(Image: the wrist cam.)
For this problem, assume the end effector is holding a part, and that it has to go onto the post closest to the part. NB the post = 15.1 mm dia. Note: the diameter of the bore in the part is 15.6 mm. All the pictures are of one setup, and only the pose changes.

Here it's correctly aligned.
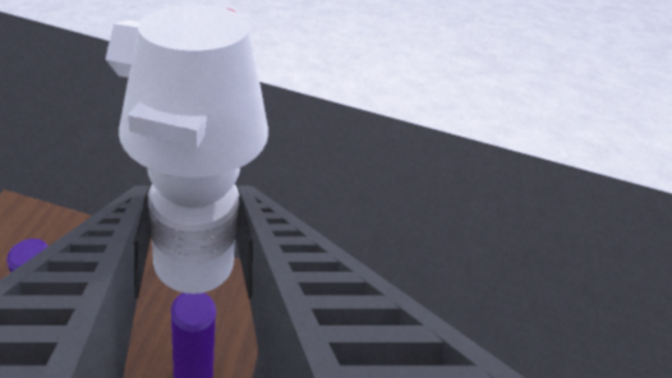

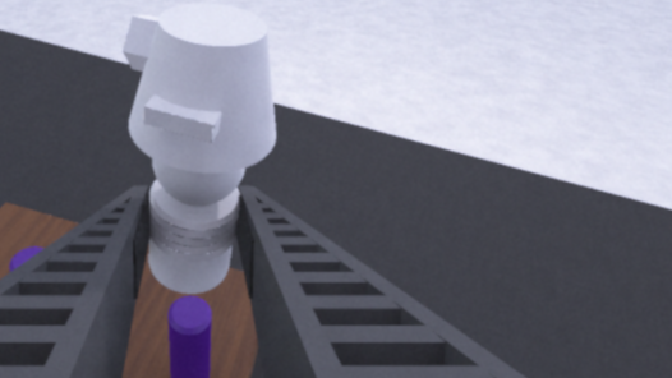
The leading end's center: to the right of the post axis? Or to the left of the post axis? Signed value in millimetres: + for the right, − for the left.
-0.1

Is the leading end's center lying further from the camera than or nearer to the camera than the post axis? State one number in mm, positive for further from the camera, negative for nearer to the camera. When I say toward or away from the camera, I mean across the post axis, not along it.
-4.2

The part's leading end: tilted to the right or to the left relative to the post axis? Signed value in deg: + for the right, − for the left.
-4

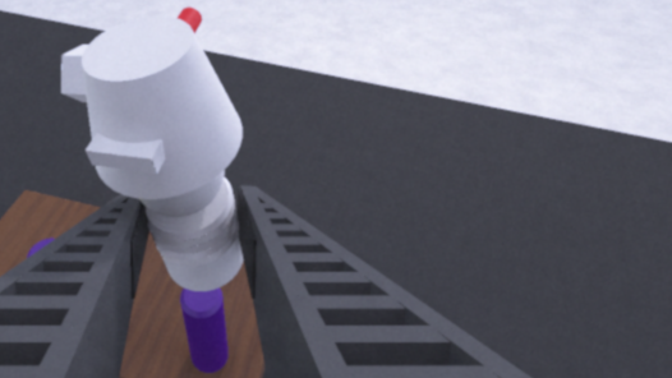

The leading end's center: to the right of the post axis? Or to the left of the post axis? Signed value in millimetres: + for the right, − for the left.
3.1

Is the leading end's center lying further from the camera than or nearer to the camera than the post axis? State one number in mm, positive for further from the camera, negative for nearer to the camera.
-5.3

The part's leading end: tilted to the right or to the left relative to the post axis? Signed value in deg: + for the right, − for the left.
6

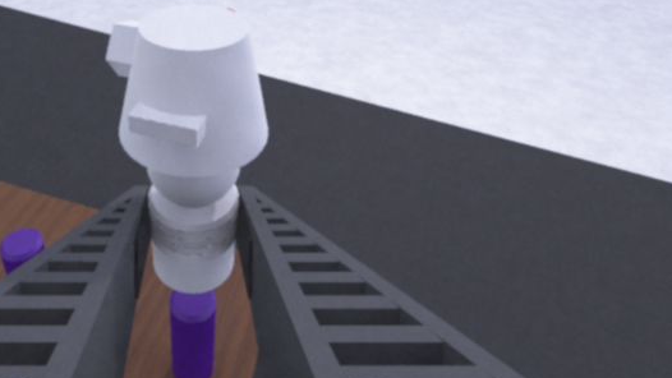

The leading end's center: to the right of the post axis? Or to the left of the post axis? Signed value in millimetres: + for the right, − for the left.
0.2

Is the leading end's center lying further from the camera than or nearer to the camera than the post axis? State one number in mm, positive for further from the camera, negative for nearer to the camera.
2.4

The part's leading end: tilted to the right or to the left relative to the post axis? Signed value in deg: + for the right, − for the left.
0

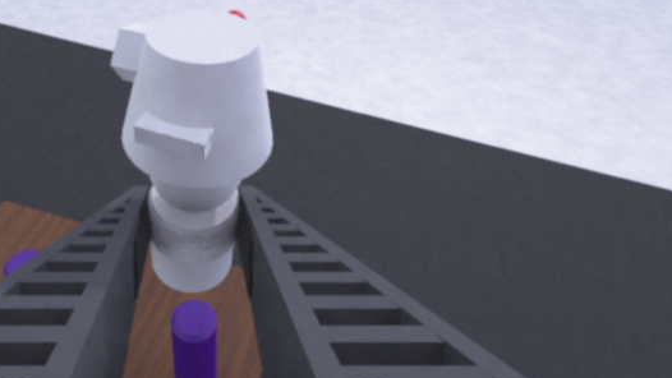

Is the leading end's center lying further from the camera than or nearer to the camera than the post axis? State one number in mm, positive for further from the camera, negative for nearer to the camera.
4.9

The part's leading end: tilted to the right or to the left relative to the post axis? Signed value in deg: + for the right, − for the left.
-3

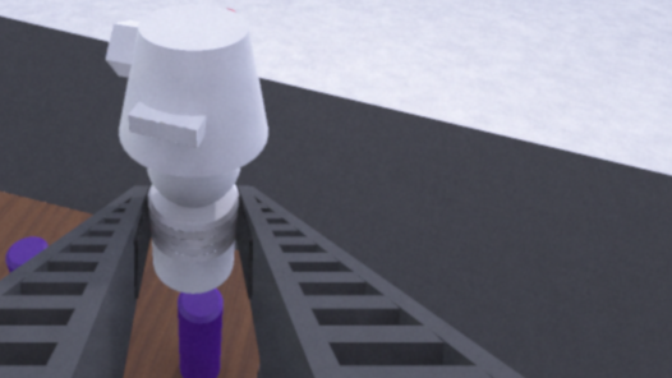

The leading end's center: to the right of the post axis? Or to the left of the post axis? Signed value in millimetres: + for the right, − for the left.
-2.2

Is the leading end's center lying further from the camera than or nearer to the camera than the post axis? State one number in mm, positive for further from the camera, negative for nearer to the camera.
0.1

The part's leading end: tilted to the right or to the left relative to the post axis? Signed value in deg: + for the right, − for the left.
0
